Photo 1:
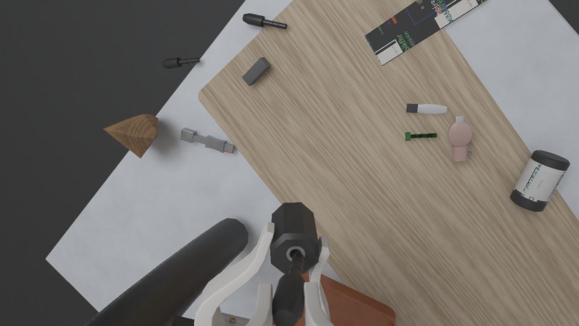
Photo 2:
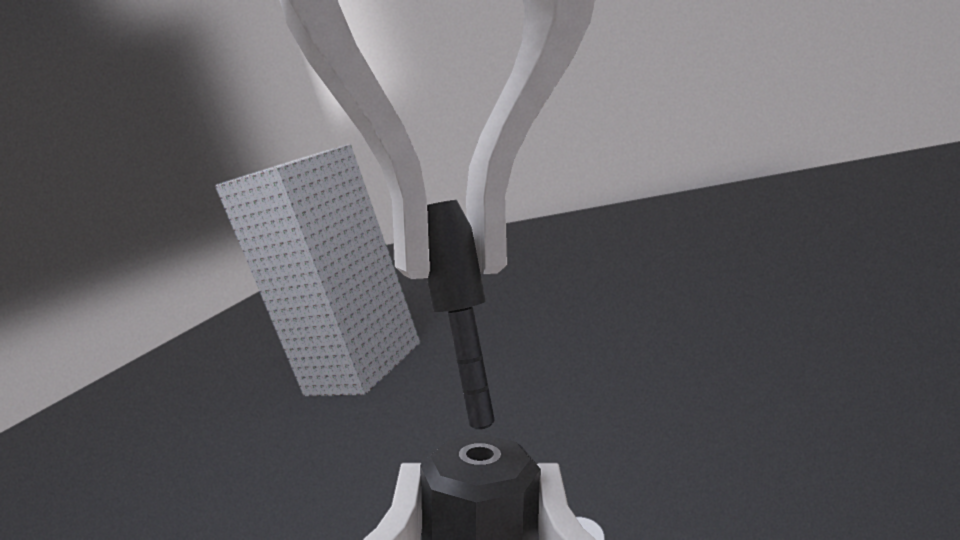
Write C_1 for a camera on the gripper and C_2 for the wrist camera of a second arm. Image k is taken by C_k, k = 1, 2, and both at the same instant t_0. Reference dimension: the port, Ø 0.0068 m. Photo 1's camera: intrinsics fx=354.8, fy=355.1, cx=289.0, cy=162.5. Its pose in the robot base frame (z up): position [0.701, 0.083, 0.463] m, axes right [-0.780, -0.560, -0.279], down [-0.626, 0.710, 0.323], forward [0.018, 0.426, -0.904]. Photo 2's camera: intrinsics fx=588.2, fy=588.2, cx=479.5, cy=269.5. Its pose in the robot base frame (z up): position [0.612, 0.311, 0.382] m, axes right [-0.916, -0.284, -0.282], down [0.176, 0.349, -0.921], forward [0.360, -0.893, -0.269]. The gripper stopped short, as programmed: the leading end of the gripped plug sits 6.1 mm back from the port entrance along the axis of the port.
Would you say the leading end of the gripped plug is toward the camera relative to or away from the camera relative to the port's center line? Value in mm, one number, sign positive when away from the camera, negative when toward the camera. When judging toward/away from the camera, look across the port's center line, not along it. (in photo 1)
-1.9

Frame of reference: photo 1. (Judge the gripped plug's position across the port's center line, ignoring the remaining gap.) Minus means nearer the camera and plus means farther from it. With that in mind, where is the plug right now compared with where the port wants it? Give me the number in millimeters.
-1.9 mm
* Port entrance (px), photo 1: (295, 254)
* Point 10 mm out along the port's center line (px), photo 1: (296, 265)

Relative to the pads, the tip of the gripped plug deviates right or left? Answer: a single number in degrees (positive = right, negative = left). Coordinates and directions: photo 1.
8
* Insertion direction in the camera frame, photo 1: [-0.02, -0.35, 0.94]

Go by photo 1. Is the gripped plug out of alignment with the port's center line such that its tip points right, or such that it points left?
Right

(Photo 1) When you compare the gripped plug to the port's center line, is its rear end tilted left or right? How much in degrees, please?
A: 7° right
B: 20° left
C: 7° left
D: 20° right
C
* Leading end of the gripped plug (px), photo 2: (482, 426)
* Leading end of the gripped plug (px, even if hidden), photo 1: (298, 257)

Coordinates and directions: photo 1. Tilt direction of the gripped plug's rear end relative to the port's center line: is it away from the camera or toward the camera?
Toward

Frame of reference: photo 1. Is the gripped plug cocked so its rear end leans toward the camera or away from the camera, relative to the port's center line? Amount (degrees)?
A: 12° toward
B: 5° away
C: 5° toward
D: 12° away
A
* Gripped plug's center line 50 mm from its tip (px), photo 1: (286, 312)
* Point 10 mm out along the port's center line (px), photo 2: (480, 415)
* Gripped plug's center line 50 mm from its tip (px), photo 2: (443, 224)
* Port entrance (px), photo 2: (479, 453)
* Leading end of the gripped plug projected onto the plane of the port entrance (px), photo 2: (482, 449)
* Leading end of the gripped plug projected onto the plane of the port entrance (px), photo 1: (298, 251)

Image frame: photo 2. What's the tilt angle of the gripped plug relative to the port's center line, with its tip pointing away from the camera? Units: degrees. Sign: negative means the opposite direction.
-8

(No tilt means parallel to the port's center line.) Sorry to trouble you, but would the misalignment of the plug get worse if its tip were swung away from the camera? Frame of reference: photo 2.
No
